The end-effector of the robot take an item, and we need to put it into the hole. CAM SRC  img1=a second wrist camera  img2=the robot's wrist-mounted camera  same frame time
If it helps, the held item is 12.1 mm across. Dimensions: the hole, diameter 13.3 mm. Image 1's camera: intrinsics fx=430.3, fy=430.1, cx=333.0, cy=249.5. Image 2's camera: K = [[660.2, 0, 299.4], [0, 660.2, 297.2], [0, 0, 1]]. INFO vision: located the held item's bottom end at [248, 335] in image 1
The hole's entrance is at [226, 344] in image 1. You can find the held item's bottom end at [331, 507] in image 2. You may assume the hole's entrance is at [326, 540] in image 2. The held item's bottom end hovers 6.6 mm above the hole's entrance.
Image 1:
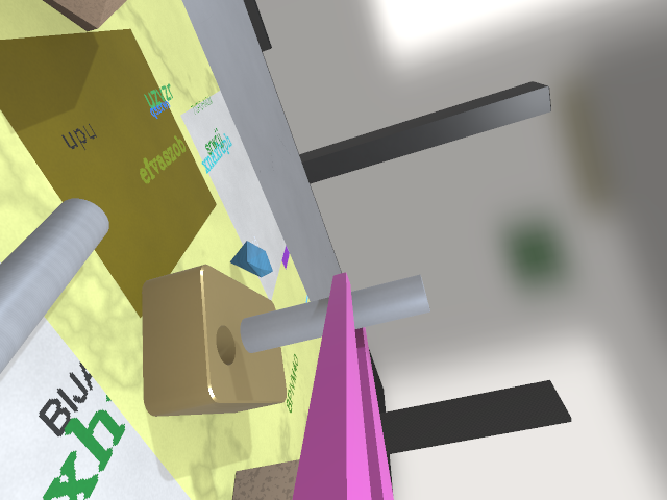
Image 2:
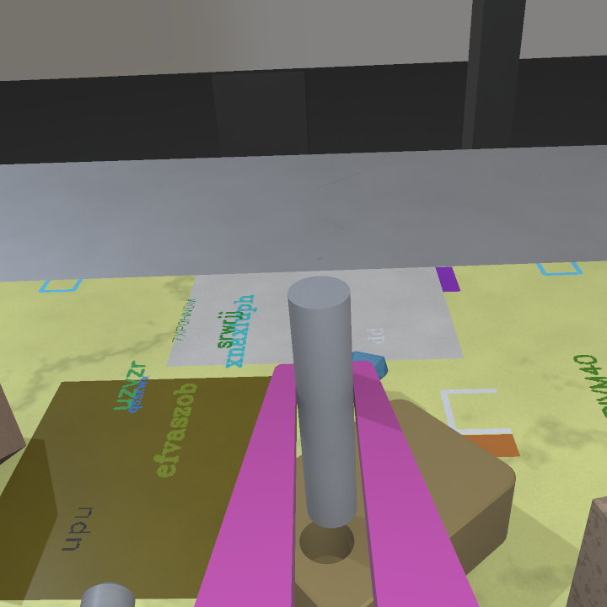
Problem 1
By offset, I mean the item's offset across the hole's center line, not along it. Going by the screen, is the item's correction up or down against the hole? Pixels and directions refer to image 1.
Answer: The correction is down on the screen.
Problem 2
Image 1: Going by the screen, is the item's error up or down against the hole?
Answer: The error is up on the screen.
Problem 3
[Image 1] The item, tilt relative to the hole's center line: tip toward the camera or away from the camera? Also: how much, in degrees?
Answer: away, 1.4°
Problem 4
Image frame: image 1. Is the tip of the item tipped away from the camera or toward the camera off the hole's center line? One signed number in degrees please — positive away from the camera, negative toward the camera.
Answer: +1.4
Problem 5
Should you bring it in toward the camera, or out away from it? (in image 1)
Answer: In toward the camera
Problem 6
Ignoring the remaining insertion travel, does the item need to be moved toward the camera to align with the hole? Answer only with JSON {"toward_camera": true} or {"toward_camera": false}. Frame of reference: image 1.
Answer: {"toward_camera": true}
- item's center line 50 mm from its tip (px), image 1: [391, 301]
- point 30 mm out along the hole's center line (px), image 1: [310, 324]
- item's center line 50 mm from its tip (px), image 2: [321, 338]
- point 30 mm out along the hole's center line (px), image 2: [322, 448]
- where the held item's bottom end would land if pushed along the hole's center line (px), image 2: [332, 526]
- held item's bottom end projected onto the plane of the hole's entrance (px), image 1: [230, 339]
